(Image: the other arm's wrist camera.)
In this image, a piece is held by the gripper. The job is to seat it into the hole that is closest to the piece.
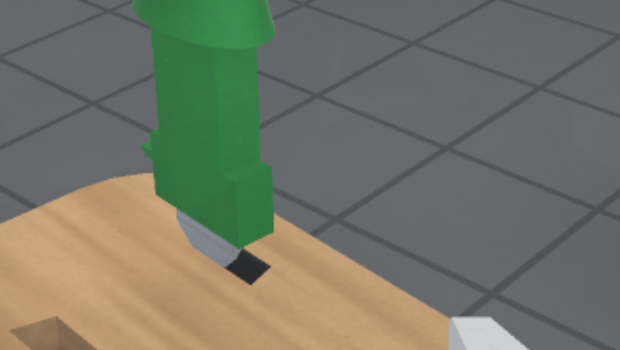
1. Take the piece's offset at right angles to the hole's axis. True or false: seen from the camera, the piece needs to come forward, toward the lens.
False
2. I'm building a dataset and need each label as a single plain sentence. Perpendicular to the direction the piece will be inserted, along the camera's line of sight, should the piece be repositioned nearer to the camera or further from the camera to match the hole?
It should be repositioned further from the camera.
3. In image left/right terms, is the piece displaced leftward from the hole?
Yes
